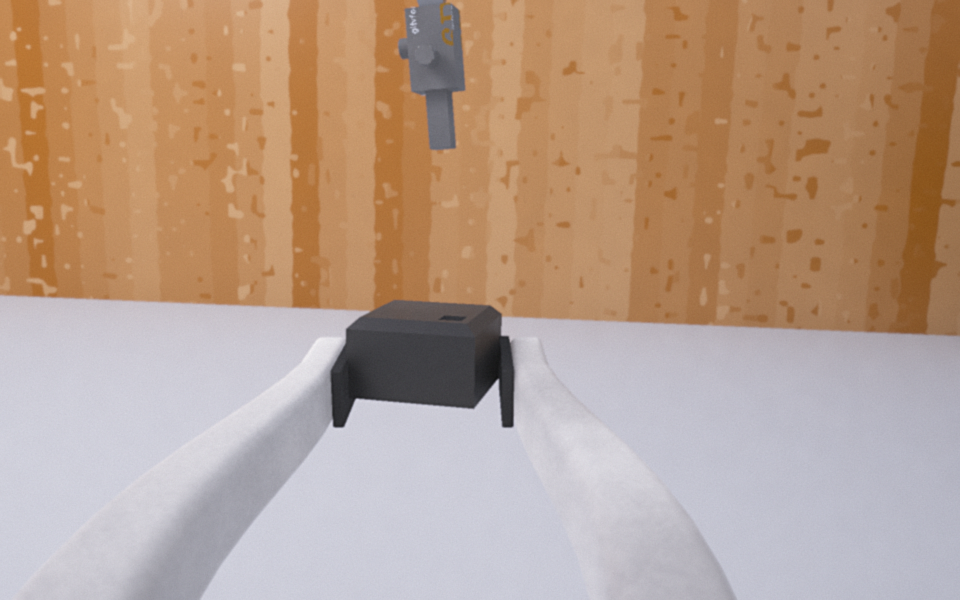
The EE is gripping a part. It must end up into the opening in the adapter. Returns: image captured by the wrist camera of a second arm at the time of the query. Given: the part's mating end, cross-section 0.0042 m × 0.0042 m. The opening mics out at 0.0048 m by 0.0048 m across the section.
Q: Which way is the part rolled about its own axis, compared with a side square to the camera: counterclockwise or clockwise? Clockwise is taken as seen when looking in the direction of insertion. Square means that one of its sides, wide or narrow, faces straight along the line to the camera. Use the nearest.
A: clockwise
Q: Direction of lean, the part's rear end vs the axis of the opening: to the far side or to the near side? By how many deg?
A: far side, 3.2 degrees
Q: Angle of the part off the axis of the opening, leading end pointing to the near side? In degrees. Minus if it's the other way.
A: +3.2
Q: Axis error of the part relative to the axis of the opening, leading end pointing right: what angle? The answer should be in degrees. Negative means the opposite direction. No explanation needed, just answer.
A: +4.9
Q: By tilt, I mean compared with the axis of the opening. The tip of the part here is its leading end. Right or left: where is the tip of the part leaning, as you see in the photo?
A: right
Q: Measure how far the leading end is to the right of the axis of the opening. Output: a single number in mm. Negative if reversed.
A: -2.2
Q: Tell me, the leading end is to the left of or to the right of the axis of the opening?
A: left
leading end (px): [443, 149]
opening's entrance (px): [452, 318]
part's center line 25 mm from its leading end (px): [433, 15]
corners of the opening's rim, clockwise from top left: [438, 319], [444, 315], [467, 316], [461, 321]
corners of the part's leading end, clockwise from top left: [429, 149], [450, 147], [456, 148], [435, 150]
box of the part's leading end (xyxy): [429, 147, 456, 150]
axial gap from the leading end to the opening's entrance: 33.2 mm
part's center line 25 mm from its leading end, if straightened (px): [444, 13]
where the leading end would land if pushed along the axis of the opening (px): [441, 318]
